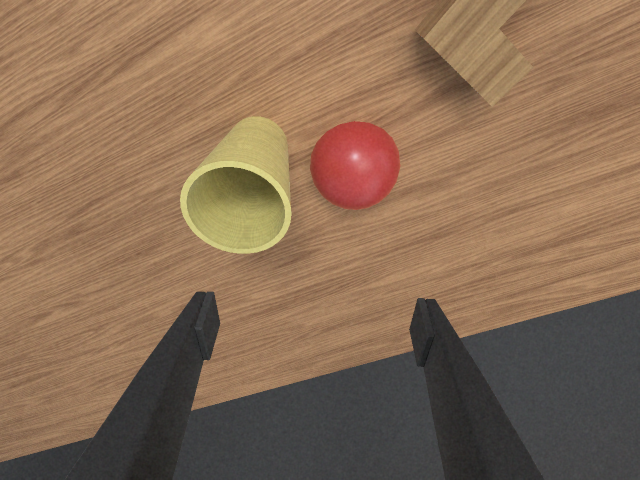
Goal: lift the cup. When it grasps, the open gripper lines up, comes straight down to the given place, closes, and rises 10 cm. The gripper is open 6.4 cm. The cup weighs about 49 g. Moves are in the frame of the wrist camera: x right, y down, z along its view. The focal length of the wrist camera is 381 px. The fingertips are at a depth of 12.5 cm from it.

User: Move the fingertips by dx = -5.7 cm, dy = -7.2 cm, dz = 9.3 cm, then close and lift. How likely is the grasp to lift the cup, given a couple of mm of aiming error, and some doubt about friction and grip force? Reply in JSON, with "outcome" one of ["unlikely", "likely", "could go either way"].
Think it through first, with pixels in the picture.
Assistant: Open fingertips: (161, 152) and (273, 156)
Their height above the table: 6.8 cm
Way in: a finger hits the cup at (273, 177).
Answer: {"outcome": "unlikely"}

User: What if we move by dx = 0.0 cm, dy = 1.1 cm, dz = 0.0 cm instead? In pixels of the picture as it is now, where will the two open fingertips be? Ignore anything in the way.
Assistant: (217, 340) and (412, 346)

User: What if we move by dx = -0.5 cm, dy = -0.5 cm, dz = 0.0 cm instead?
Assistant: (201, 292) and (396, 298)

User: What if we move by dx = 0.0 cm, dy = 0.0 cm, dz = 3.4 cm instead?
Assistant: (239, 292) and (392, 297)

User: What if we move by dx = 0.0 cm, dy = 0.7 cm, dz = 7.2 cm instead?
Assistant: (255, 296) and (378, 300)

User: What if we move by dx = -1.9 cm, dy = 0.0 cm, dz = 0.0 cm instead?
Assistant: (160, 307) and (355, 313)

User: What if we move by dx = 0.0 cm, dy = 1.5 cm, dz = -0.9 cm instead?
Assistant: (210, 362) and (419, 368)

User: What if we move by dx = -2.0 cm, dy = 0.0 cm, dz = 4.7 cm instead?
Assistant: (200, 289) and (342, 293)

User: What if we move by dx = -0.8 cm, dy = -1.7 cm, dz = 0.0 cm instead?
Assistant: (194, 254) and (389, 260)
